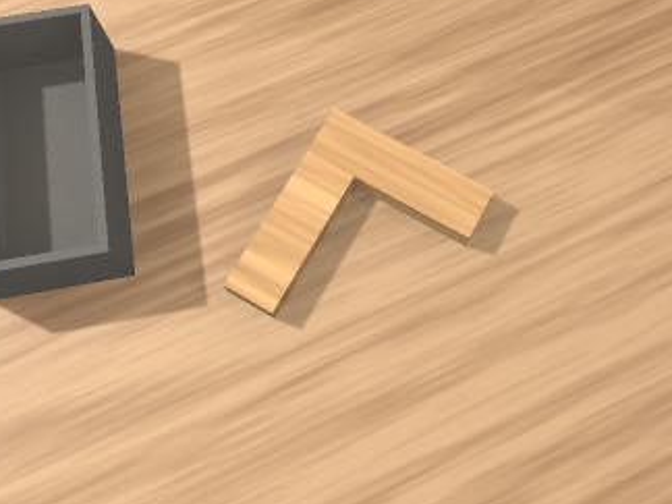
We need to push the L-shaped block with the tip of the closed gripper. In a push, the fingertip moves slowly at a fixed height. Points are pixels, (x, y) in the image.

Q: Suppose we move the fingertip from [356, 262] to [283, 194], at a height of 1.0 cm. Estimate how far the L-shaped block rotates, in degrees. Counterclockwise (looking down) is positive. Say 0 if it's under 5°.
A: -22
